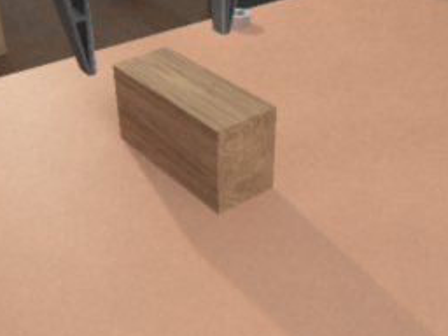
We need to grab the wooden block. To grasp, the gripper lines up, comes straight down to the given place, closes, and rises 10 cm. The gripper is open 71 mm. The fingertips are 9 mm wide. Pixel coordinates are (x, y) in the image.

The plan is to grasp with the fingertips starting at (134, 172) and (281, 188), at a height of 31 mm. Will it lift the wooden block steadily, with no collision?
No
